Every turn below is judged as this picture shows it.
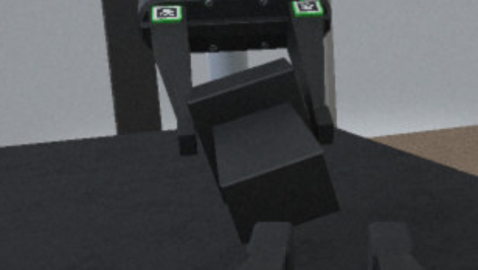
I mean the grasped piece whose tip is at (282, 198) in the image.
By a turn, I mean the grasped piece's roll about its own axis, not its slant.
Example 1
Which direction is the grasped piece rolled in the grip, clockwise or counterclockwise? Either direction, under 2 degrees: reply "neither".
counterclockwise
